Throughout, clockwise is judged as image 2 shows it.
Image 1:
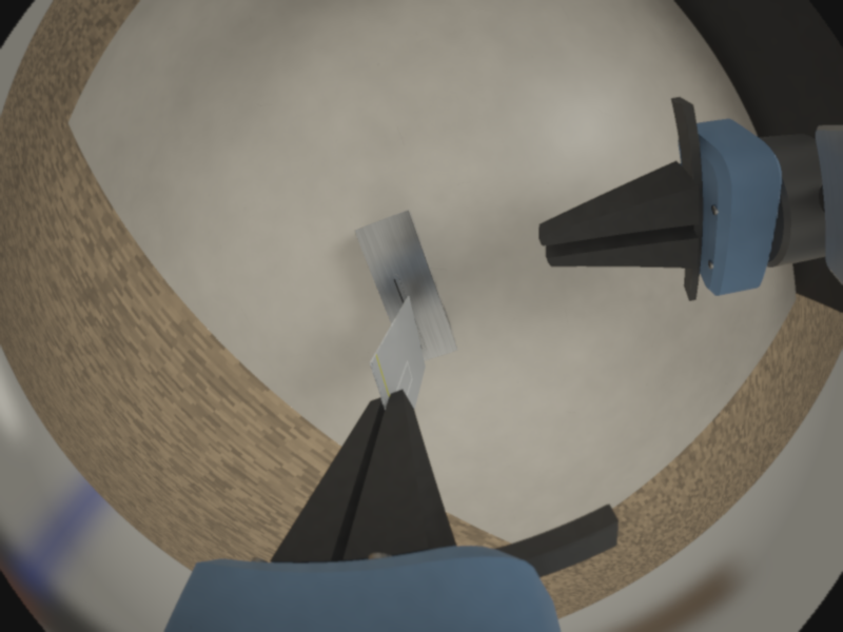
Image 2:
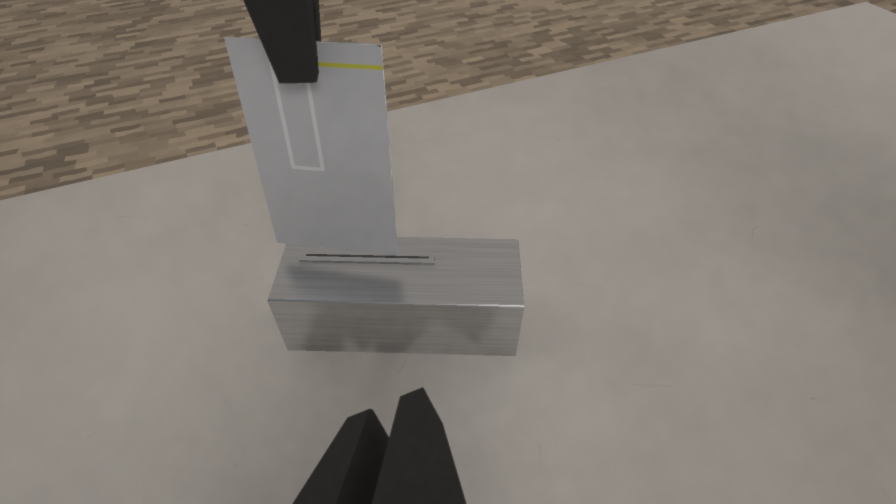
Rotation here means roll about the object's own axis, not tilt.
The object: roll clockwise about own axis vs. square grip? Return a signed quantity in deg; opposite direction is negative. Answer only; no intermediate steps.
13
